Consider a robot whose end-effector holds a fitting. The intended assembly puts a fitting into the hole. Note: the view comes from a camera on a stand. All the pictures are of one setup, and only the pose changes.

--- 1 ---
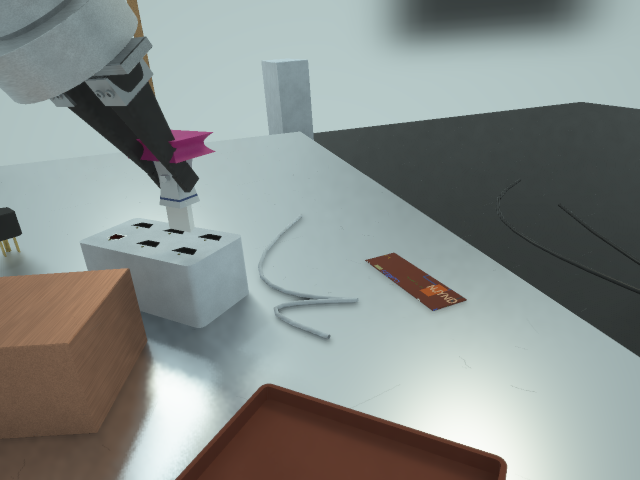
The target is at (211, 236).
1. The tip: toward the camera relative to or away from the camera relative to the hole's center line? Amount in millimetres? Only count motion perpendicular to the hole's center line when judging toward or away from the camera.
Toward, 14.7 mm
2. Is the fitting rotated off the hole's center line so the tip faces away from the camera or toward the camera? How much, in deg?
0°
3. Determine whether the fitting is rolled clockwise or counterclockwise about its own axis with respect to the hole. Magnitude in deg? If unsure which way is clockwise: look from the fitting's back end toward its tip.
Clockwise, 1°
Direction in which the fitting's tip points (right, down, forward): [0.05, 0.92, 0.38]

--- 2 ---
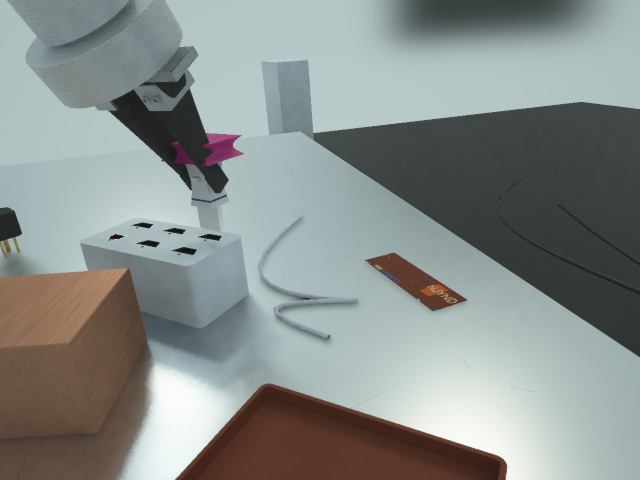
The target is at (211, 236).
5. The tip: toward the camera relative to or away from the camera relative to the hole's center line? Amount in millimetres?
Toward, 8.0 mm
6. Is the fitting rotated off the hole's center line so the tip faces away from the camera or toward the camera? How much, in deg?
0°
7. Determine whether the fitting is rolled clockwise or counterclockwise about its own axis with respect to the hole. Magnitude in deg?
Clockwise, 4°
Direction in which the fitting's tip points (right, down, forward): [0.07, 0.92, 0.39]

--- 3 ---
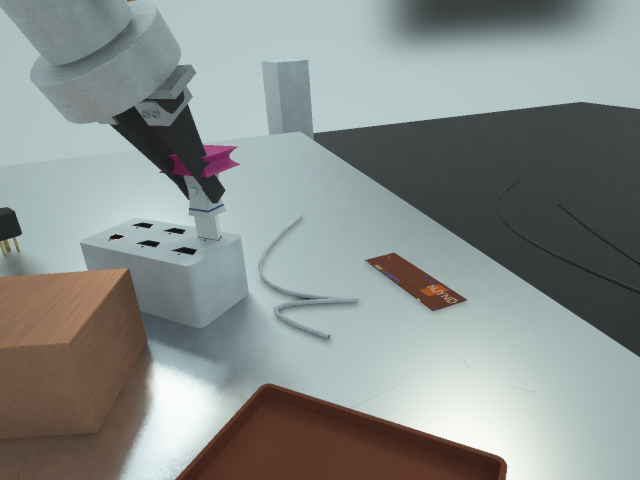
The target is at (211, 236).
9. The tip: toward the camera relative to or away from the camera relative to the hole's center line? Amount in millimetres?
0.0 mm
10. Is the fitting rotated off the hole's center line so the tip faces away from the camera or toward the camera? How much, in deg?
0°
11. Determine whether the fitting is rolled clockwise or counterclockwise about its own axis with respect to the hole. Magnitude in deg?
0°
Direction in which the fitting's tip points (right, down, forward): [0.07, 0.92, 0.39]

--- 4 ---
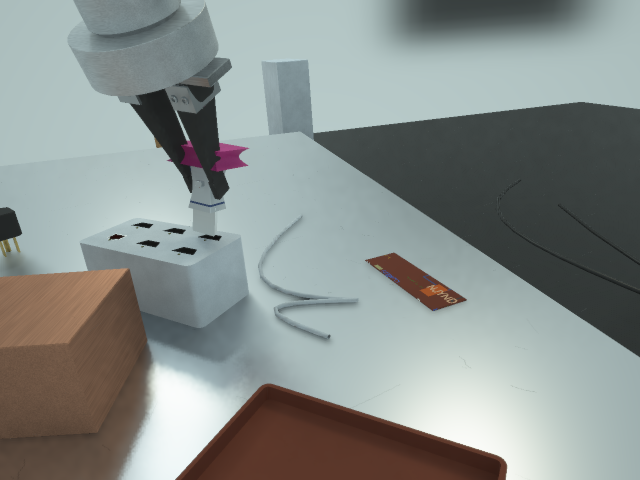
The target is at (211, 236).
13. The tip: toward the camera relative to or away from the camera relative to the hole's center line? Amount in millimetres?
Away, 2.6 mm
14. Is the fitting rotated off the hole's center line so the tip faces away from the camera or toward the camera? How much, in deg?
Toward, 1°
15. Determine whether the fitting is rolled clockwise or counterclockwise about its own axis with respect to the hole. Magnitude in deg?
Counterclockwise, 2°
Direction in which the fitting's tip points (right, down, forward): [-0.10, 0.94, 0.32]

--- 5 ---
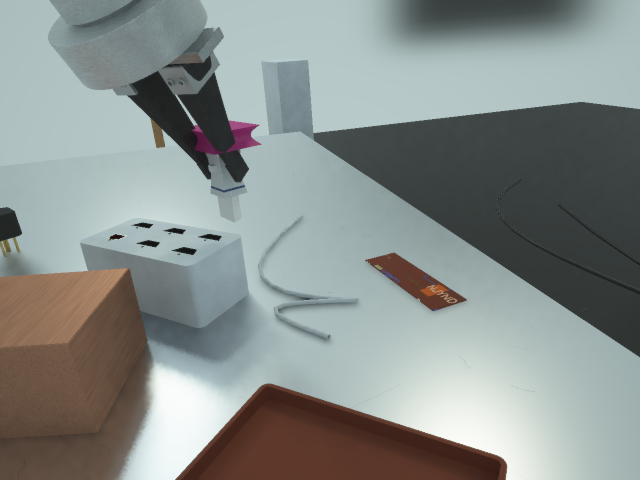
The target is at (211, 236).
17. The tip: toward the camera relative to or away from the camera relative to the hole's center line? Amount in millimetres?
Toward, 13.6 mm
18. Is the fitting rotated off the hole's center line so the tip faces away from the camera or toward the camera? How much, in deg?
0°
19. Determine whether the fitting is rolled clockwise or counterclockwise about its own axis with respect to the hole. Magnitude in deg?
Clockwise, 20°
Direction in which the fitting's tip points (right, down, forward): [0.07, 0.92, 0.39]

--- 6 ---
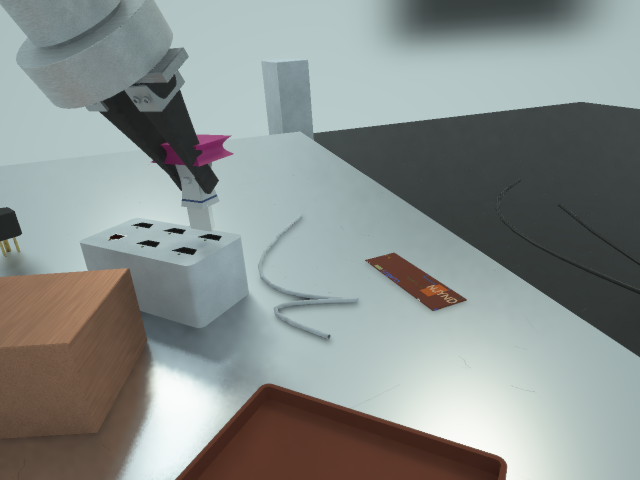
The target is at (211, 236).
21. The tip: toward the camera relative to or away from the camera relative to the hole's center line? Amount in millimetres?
Toward, 3.4 mm
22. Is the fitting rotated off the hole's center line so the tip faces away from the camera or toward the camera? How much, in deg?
0°
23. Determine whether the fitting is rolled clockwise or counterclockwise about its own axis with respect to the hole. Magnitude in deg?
0°
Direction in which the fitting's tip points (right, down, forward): [0.07, 0.92, 0.39]

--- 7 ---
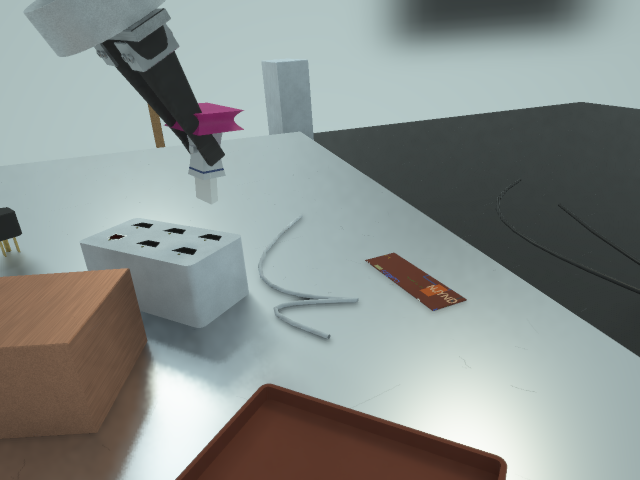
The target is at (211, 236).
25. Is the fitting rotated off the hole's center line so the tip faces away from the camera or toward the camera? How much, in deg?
Away, 2°
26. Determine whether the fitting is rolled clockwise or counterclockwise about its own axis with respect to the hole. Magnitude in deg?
Clockwise, 16°
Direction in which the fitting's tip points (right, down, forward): [-0.03, 0.92, 0.40]

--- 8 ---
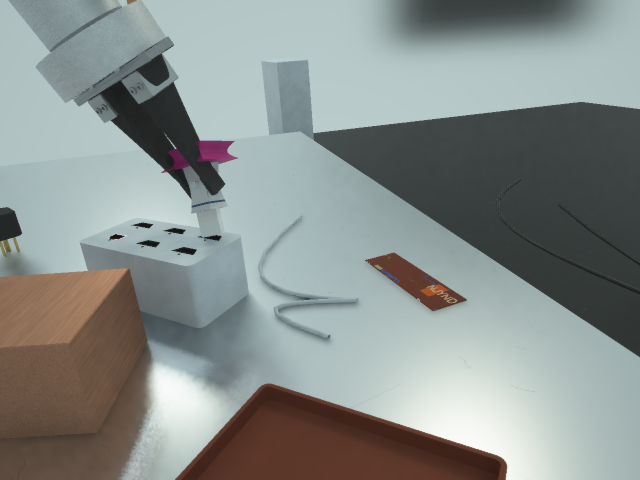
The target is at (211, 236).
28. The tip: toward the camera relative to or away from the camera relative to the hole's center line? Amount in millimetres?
Toward, 4.3 mm
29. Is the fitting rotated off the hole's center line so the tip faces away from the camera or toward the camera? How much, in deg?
Toward, 20°
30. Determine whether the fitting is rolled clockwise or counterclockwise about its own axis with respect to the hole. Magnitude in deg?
Clockwise, 1°
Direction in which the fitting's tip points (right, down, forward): [0.20, 0.98, 0.07]
